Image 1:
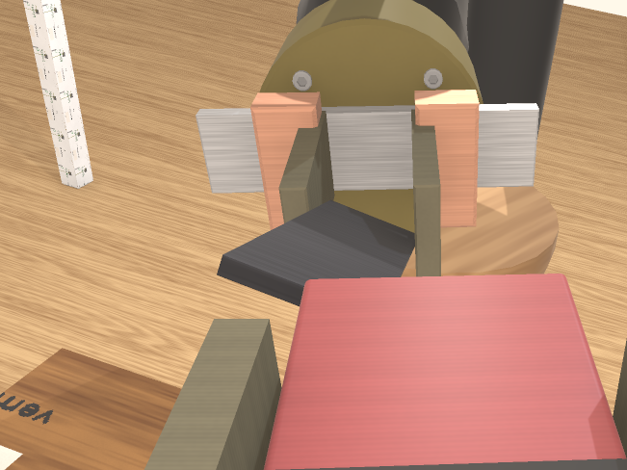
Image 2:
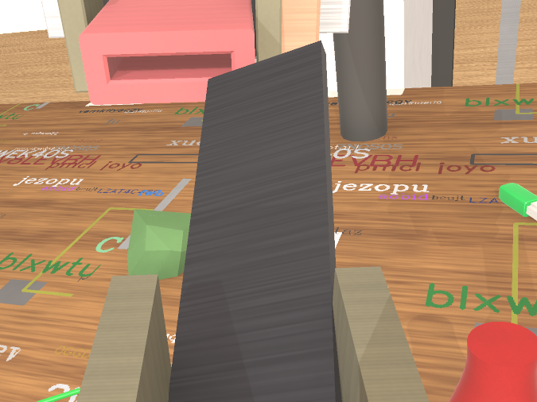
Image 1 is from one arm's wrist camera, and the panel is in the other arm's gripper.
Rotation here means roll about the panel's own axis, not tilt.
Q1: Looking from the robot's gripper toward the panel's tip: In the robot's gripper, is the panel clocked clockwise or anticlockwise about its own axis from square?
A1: Anticlockwise
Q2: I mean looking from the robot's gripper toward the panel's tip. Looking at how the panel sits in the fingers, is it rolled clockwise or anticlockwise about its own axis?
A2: Anticlockwise
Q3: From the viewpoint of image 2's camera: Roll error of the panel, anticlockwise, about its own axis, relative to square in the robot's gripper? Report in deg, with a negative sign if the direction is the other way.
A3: 22
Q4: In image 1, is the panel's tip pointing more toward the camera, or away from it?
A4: Toward
